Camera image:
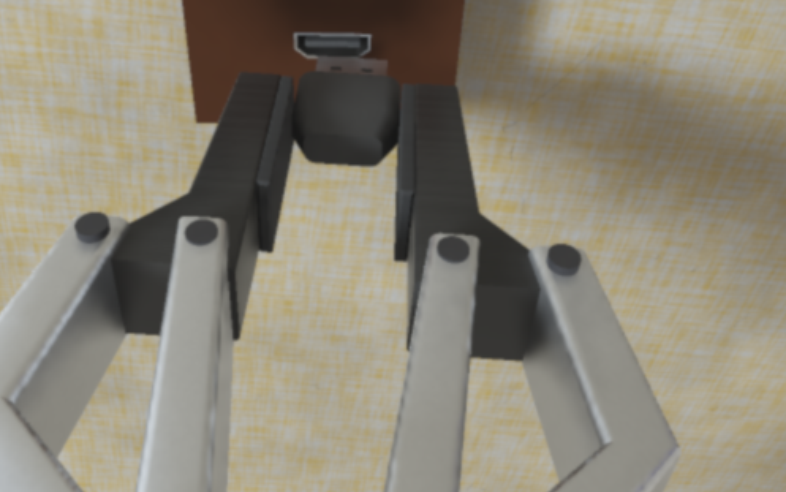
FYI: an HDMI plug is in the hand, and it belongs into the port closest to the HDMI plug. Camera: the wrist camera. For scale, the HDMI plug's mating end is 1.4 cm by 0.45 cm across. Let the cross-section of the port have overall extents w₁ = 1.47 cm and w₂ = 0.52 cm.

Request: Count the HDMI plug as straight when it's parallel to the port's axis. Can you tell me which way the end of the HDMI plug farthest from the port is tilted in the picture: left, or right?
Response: Left

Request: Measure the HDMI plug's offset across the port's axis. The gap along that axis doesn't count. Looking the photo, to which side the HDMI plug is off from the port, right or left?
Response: Right

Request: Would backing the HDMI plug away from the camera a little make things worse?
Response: Yes
